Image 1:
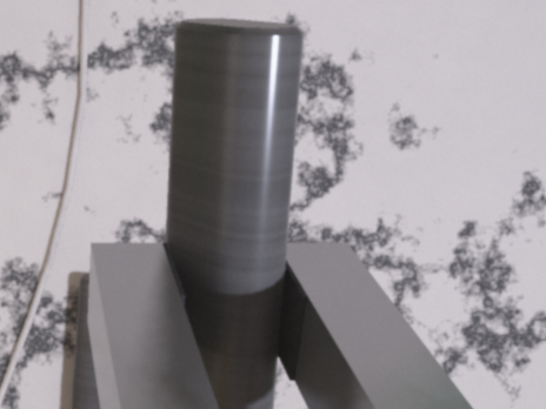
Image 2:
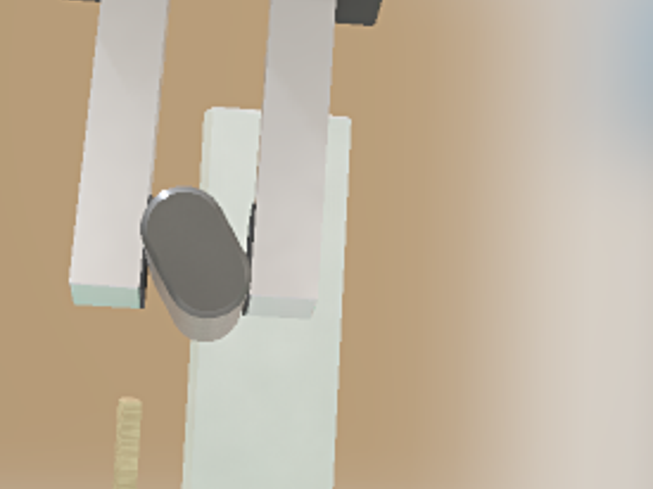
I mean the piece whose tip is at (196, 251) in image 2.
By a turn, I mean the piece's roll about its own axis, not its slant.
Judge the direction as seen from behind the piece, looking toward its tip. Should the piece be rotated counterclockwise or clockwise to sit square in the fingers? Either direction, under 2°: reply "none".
Counterclockwise

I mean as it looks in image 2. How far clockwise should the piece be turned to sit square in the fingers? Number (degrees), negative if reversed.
32.0
